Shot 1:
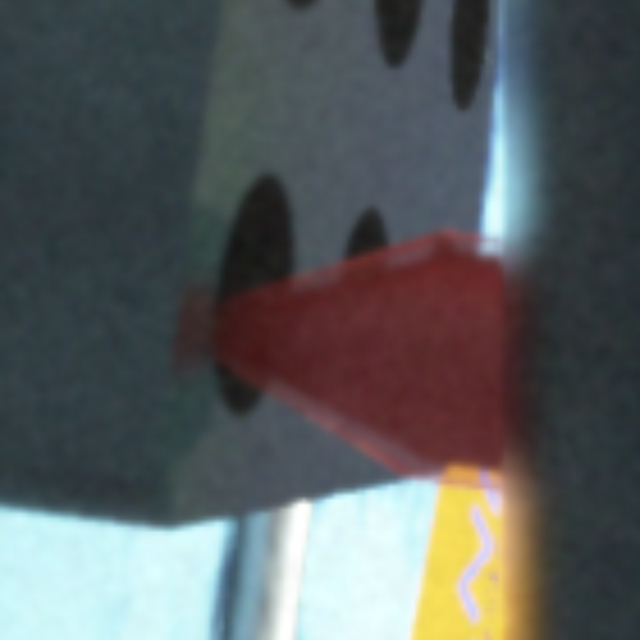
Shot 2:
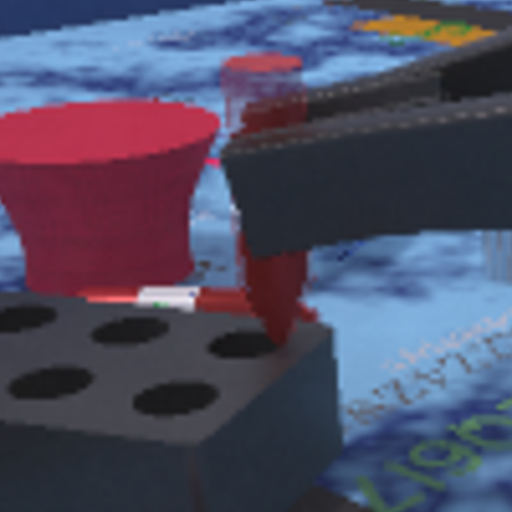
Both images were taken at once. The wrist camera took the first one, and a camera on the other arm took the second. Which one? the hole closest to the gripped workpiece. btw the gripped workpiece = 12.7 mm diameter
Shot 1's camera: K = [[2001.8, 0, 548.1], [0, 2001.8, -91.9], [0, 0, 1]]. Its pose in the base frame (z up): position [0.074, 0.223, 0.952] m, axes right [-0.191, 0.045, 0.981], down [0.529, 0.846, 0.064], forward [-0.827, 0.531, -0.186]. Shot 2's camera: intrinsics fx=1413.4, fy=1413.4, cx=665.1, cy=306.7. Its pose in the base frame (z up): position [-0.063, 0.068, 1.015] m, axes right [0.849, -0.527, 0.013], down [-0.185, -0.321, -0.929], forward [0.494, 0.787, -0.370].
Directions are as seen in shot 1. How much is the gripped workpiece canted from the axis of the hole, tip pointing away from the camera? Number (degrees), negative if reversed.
+1.6
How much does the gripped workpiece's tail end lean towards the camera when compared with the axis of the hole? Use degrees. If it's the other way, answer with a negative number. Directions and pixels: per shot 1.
+1.6
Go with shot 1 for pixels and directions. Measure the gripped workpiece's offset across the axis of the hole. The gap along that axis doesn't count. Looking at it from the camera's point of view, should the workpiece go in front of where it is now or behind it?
behind
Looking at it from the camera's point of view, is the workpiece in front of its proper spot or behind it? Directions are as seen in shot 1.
front
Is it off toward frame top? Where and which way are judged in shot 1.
No
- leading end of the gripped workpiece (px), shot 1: [223, 330]
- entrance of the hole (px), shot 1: [256, 293]
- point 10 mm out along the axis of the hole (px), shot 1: [431, 312]
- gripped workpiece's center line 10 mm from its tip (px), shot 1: [405, 351]
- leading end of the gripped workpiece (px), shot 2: [280, 341]
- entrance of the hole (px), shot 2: [246, 344]
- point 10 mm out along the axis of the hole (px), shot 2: [241, 290]
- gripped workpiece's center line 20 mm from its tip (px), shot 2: [273, 233]
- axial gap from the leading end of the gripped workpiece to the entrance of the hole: 0 mm
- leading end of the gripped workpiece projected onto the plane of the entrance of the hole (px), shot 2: [280, 342]
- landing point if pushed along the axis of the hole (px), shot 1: [220, 329]
